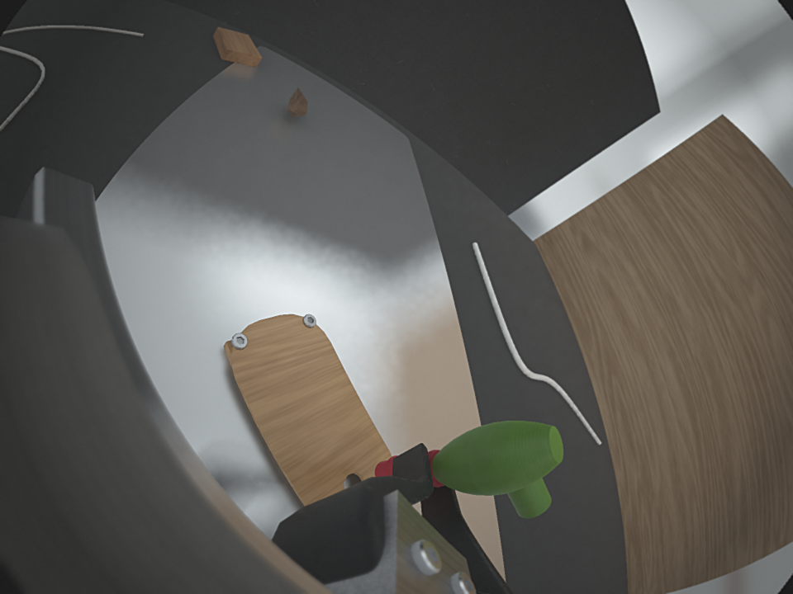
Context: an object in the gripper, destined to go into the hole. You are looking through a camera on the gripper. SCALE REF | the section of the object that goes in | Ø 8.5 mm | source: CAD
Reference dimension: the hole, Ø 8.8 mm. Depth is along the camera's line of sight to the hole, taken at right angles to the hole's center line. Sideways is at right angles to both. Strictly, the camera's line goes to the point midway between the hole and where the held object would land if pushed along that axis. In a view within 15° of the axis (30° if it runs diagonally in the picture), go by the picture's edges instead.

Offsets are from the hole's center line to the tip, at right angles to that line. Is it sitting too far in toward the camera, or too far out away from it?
Too far out away from it
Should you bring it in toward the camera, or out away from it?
In toward the camera
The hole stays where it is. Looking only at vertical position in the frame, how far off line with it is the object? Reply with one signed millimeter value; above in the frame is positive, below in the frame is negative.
+4.1 mm
